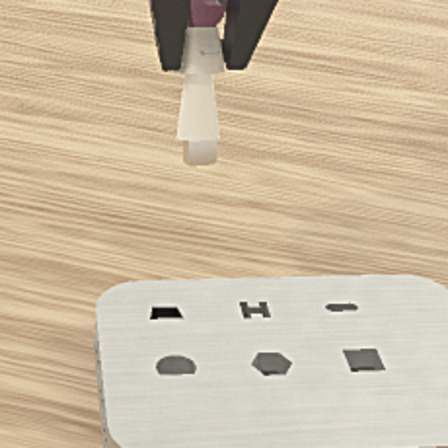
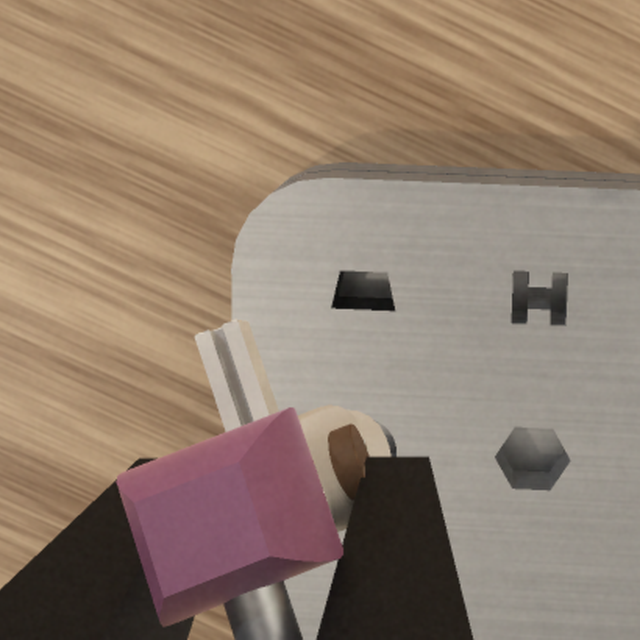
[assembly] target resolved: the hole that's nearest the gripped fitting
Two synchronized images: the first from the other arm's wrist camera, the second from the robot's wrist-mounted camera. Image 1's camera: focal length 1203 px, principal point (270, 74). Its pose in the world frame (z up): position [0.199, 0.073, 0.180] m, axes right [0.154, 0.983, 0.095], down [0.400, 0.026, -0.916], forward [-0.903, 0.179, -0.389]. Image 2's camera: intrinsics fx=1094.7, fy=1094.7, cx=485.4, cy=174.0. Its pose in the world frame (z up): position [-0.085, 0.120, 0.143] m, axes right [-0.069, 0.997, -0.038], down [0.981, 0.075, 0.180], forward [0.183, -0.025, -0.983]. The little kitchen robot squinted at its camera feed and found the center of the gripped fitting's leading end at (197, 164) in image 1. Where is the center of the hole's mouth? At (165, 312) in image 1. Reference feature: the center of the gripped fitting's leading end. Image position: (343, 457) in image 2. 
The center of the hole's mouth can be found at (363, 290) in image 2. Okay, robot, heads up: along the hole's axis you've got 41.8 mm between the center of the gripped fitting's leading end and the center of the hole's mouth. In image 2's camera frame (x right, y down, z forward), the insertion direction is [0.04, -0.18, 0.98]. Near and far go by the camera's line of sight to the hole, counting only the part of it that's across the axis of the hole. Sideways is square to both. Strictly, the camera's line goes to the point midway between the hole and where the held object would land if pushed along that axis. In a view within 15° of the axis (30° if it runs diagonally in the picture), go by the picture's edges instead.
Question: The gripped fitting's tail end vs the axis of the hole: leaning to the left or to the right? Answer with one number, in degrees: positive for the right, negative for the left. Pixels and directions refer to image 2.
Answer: -8
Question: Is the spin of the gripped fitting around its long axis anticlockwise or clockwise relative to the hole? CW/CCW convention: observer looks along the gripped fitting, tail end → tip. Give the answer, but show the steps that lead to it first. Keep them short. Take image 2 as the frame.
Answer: Across its tip, its midline runs from (336, 437) to (350, 477)
Matched to the hole, that would run from (344, 436) to (341, 479)
So it's rolled about 24° anticlockwise
Final answer: anticlockwise
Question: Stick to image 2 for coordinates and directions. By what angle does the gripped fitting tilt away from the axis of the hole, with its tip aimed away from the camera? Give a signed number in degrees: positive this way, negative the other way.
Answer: 19
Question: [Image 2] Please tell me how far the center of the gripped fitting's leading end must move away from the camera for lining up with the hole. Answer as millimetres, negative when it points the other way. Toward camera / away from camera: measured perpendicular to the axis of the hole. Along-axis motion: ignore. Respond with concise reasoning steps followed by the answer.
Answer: Image 2: tip at (343, 457), hole at (363, 290)
Image 1: tip at (197, 164), hole at (165, 312)
Let g be the gap along the axis, d the offset away from image 2's camera, and s the offset to the right in image 2
s ≈ 5.2 mm
In image 2 it looks 13.8 mm out along the axis: 0.32 g + 0.95 d - 0.06 s = 13.8
In image 1 it looks 33.3 mm out along the axis: 0.82 g - 0.55 d - 0.13 s = 33.3
Solving: g = 41.9 mm, d = 0.7 mm
Final answer: -0.7
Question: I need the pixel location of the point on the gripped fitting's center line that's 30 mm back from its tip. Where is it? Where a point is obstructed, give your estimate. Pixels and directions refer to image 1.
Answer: (199, 32)
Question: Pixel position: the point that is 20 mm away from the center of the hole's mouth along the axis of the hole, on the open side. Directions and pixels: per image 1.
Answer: (170, 241)
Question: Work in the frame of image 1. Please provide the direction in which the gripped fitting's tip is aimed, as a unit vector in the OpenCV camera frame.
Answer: [-0.01, 1.00, 0.06]
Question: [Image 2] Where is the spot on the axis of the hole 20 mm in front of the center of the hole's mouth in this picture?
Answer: (336, 343)
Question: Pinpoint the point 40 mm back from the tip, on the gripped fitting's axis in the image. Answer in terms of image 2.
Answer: (218, 520)
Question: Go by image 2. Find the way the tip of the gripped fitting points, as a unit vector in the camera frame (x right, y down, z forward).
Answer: [0.04, 0.17, 0.98]
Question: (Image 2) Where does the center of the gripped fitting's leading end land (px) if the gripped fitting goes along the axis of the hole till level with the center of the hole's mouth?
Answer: (398, 313)
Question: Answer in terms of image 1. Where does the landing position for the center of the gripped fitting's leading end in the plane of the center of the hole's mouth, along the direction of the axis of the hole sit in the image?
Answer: (185, 318)
